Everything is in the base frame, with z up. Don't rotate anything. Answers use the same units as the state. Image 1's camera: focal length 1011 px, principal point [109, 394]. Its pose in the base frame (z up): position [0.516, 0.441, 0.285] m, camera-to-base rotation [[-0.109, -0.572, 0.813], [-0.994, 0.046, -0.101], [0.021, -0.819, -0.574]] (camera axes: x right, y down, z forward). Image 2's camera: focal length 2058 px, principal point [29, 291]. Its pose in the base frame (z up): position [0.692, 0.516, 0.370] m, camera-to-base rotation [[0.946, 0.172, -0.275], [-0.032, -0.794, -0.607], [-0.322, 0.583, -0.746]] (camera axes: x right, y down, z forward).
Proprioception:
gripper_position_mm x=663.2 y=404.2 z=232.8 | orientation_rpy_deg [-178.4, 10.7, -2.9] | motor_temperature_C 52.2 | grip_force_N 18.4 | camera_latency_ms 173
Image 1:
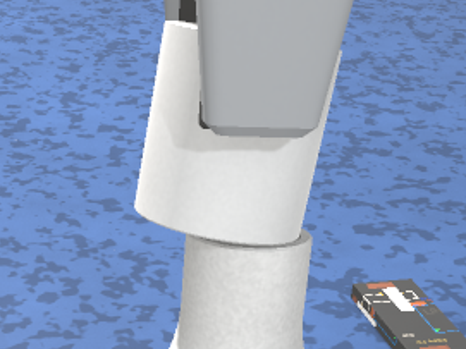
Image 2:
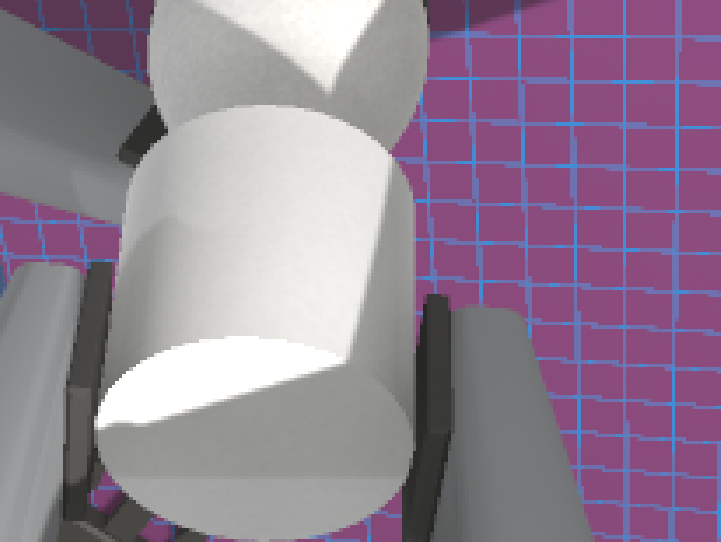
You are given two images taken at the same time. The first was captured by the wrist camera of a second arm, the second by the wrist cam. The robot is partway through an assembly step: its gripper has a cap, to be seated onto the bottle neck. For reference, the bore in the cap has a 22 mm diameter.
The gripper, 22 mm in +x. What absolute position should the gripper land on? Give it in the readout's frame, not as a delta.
x=685.2 y=404.2 z=232.8

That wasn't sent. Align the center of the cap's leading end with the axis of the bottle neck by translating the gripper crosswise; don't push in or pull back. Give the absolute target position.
x=663.4 y=398.7 z=232.6
